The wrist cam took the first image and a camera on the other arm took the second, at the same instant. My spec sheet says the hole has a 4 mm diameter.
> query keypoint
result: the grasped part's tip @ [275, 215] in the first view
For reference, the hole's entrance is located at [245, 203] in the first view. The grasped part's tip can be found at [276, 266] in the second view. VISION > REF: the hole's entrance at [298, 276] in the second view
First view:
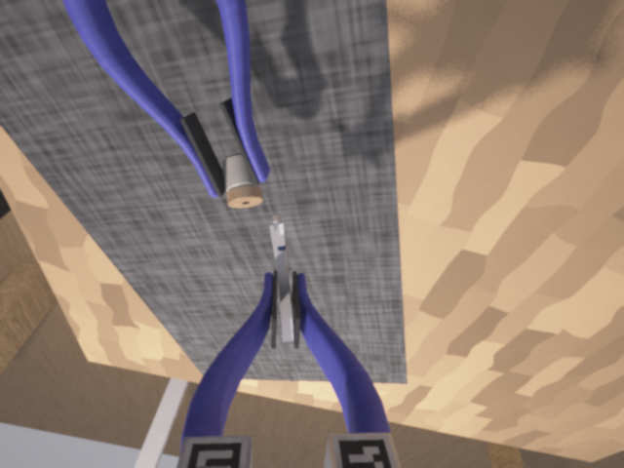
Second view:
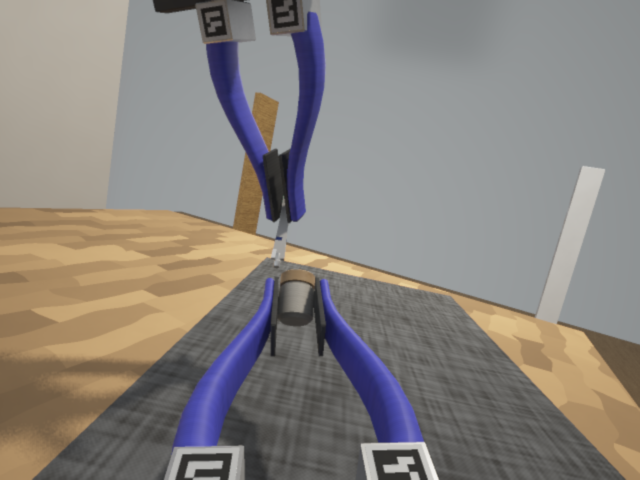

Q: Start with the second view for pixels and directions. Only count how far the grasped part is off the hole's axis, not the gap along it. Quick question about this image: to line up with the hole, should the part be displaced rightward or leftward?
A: It should be displaced rightward.

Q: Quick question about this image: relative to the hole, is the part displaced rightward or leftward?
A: It's displaced leftward.

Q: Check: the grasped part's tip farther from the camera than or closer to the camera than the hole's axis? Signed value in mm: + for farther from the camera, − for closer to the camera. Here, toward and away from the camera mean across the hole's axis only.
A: 7.7

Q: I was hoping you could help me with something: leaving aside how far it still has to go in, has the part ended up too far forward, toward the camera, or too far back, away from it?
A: back

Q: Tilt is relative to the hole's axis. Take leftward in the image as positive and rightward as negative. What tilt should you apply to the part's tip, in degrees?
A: -3°

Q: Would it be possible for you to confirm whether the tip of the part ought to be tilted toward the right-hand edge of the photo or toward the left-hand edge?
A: It ought to be tilted toward the right-hand edge.
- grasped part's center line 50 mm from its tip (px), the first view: [287, 314]
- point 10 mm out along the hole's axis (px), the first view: [248, 222]
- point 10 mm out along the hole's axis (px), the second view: [299, 259]
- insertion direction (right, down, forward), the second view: [-0.04, 0.86, -0.51]
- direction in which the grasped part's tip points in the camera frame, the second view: [-0.09, 0.85, -0.51]
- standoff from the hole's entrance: 8.2 mm
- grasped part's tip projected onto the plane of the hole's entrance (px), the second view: [274, 280]
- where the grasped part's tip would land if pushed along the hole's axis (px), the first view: [273, 200]

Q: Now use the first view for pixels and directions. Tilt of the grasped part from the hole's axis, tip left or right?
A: right

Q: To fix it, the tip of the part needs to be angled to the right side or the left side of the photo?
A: It needs to be angled to the left side.
